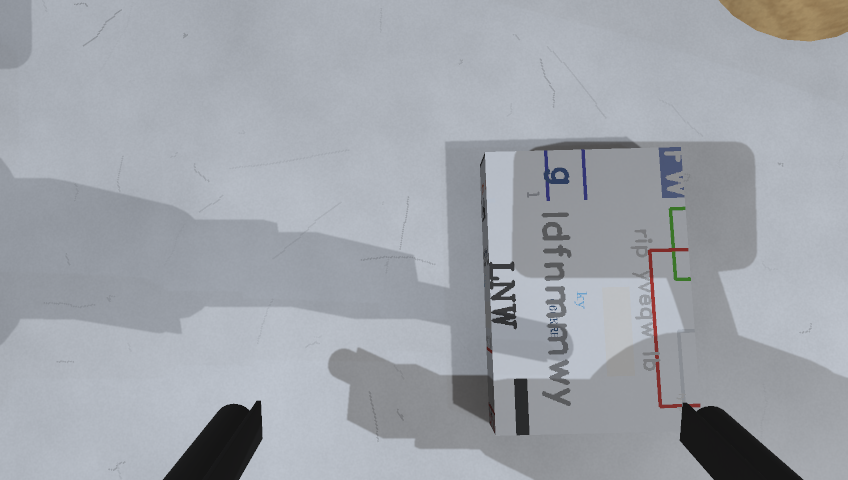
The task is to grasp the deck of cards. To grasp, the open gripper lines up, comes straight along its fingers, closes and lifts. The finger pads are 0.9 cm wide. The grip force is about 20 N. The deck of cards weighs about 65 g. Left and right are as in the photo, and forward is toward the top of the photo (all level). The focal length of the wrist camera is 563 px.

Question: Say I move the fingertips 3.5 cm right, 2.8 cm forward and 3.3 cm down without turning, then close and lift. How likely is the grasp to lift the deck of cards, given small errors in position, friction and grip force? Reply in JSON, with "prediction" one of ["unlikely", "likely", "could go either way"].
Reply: {"prediction": "could go either way"}

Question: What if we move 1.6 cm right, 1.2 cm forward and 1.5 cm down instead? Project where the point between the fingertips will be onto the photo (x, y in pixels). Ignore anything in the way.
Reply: (530, 357)

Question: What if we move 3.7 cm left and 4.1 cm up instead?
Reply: (251, 476)

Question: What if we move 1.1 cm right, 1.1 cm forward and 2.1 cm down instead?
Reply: (507, 361)
